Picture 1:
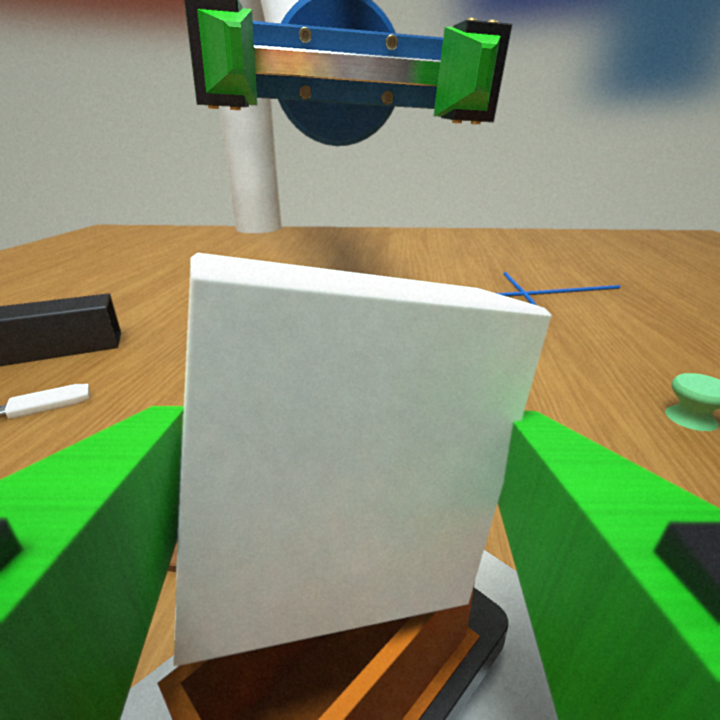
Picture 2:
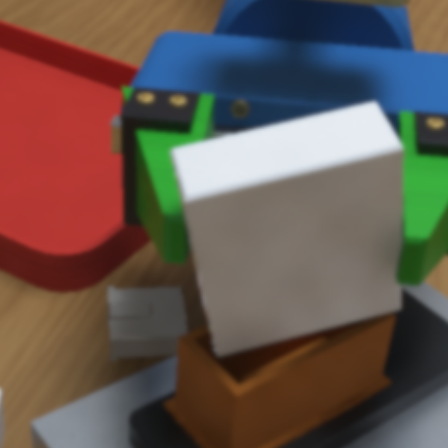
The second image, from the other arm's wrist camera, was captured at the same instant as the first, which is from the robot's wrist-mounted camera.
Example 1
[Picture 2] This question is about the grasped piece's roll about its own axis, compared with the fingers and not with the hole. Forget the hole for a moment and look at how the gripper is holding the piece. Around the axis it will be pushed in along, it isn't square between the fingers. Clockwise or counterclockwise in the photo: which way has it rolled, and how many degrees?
counterclockwise, 19 degrees
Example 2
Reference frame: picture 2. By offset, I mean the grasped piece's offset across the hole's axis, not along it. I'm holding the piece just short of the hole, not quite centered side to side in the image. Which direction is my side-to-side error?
Rightward.
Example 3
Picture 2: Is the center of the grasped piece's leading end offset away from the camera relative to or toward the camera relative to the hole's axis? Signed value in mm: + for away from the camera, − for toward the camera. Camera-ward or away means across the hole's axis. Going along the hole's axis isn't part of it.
-0.4
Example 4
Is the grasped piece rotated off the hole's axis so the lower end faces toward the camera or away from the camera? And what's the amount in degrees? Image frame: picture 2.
away, 11°
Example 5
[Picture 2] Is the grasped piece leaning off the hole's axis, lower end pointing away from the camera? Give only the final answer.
yes
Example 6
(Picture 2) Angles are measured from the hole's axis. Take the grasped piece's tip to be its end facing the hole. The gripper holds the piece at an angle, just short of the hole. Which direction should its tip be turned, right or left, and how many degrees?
Left, 10 degrees
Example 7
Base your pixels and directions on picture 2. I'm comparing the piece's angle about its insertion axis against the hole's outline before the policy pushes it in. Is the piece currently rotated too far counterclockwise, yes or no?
No.
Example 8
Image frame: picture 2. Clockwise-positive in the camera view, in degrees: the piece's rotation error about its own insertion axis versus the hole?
25°
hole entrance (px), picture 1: (336, 616)
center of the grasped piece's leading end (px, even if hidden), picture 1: (324, 589)
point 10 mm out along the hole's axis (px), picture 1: (334, 576)
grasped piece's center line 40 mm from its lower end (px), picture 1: (364, 352)
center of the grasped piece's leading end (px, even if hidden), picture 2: (300, 308)
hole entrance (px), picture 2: (290, 325)
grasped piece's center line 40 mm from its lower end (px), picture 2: (287, 182)
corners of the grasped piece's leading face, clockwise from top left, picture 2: (207, 307), (375, 265), (396, 309), (220, 355)
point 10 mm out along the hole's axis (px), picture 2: (295, 293)
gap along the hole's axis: 6.1 mm
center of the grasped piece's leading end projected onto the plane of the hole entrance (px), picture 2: (297, 328)
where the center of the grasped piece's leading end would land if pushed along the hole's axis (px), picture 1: (326, 613)
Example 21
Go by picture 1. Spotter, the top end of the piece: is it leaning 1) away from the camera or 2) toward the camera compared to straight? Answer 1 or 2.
1
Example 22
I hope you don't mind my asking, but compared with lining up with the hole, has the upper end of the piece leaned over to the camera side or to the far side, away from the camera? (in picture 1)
Far side
